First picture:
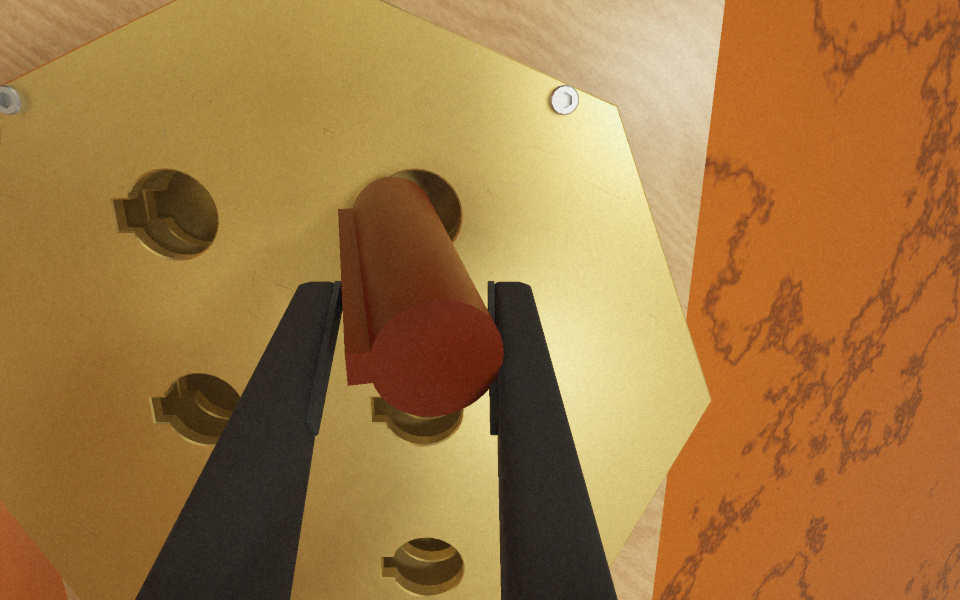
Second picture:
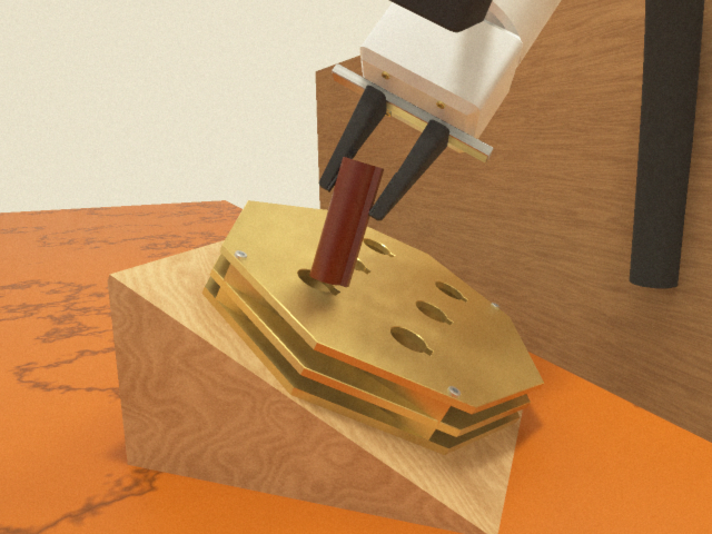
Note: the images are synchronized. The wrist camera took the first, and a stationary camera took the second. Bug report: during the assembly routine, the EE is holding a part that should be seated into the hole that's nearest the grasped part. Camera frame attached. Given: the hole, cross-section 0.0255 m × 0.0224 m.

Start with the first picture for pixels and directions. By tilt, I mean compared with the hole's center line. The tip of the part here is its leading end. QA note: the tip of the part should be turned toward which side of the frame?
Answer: Right
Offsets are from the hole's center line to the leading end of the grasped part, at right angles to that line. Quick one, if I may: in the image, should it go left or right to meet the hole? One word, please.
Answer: right
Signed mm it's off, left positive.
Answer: 5.3 mm
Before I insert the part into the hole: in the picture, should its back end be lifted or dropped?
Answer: Lifted
